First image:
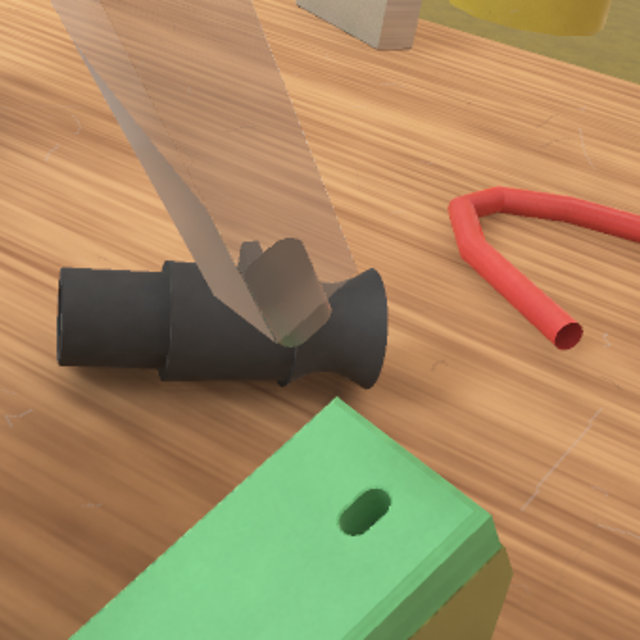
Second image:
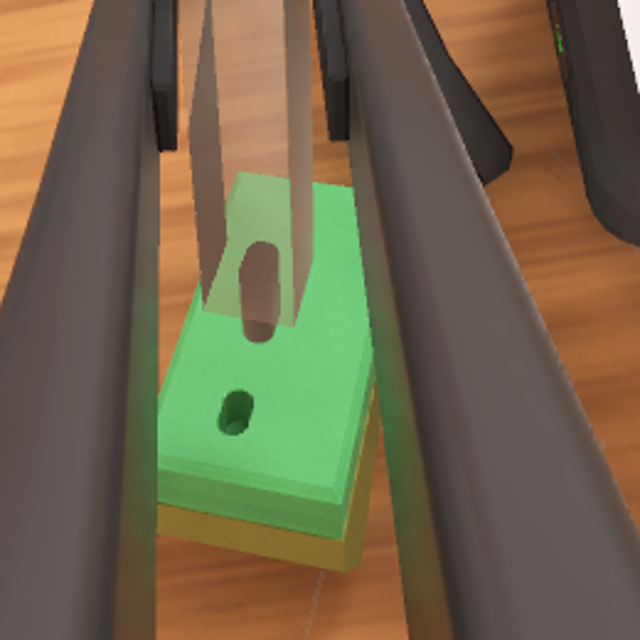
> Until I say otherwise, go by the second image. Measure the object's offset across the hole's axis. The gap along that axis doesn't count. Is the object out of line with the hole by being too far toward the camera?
Yes
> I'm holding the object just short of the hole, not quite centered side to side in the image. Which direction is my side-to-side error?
Rightward.
